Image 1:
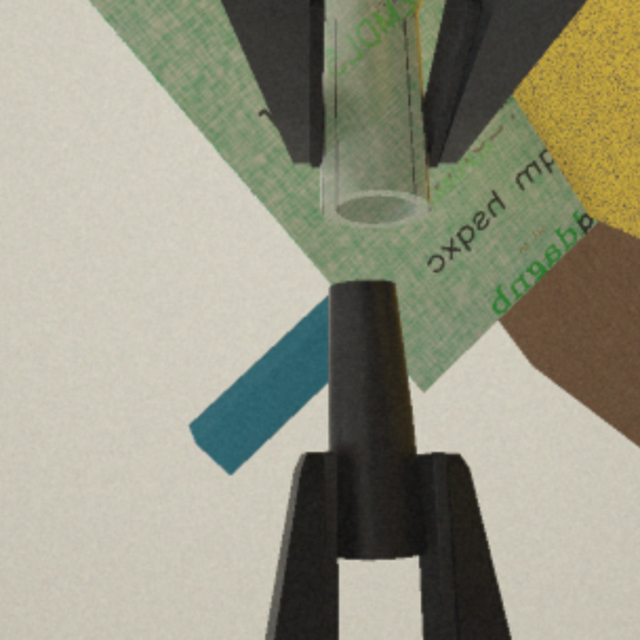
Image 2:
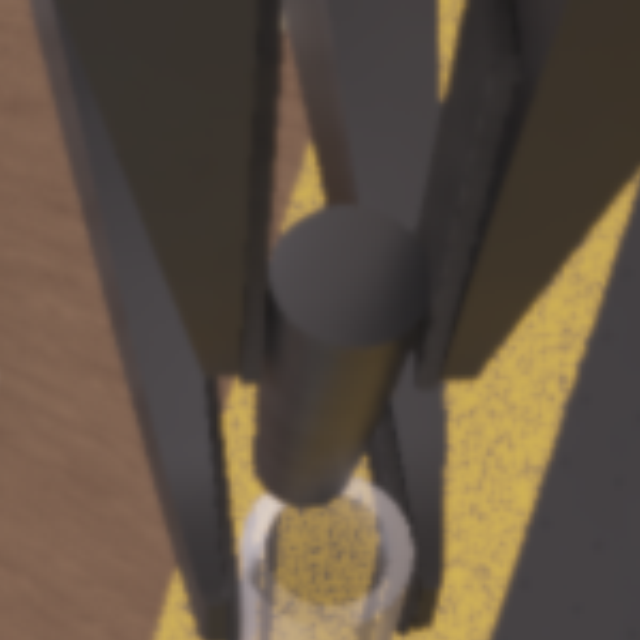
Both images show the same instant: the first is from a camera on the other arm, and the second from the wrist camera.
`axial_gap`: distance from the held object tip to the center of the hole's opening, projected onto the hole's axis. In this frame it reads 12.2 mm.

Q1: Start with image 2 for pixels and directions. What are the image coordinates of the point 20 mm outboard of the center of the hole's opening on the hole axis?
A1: (342, 447)
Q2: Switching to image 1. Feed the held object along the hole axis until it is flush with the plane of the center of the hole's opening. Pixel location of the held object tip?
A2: (360, 202)
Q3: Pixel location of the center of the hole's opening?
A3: (376, 210)
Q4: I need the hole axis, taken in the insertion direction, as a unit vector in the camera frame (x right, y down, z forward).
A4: [0.00, -0.90, 0.43]
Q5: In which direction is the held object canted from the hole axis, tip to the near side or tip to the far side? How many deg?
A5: 4.7° to the near side
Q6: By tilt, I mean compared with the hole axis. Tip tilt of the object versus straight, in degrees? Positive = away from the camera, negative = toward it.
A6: -4.7°
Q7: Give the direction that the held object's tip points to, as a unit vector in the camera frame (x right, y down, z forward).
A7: [-0.04, -0.93, 0.36]
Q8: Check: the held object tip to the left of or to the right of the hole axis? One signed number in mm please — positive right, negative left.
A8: -2.3
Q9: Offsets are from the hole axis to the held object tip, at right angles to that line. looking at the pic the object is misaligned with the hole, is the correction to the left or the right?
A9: to the right
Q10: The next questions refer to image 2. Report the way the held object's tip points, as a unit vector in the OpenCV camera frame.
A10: [-0.05, 0.47, 0.88]
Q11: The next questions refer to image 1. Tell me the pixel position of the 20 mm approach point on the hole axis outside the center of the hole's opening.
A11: (380, 347)
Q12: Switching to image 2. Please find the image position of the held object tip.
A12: (303, 460)
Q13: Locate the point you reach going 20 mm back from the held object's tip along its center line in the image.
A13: (329, 358)
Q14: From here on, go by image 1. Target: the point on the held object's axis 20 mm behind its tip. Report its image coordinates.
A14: (372, 441)
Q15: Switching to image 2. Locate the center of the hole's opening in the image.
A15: (327, 547)
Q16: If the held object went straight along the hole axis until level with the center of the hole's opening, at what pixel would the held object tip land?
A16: (297, 520)
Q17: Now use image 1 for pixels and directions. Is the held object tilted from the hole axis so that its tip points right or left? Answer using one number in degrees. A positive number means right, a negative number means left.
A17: -2.1
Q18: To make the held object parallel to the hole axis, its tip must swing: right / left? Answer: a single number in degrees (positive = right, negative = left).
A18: +2.1
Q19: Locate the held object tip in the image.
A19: (362, 286)
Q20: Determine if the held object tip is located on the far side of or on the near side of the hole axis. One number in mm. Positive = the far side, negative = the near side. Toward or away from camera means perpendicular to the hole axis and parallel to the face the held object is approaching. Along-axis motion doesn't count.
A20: -3.2
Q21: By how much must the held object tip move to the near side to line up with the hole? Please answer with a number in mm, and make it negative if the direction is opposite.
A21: -3.2
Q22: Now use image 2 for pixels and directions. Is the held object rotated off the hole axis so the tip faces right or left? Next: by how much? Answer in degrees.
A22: 3.5° left
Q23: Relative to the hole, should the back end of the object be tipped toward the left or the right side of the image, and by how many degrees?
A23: Toward the left side, 3.5 degrees
